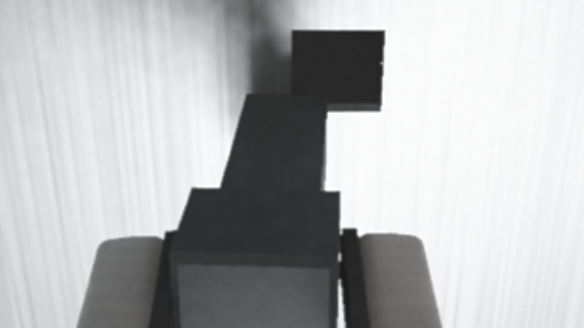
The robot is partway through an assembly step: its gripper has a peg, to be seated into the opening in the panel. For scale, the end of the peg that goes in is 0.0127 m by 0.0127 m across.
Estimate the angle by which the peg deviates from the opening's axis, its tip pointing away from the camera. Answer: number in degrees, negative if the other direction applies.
7

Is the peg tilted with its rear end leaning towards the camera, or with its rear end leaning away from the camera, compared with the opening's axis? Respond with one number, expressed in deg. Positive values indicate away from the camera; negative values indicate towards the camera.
-7

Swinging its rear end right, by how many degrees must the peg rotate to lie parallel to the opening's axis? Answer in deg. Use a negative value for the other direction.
4

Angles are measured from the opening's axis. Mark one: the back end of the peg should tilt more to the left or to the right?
right

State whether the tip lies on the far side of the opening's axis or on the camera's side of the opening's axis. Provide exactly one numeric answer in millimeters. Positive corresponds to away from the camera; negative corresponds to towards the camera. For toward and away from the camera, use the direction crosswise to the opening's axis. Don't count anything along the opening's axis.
8
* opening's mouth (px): (337, 72)
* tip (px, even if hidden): (287, 130)
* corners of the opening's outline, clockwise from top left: (291, 29), (386, 29), (381, 112), (291, 112)
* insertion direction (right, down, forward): [-0.04, -0.50, 0.87]
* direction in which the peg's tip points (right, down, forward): [0.03, -0.39, 0.92]
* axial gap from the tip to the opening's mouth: 3 mm
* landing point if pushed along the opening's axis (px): (287, 122)
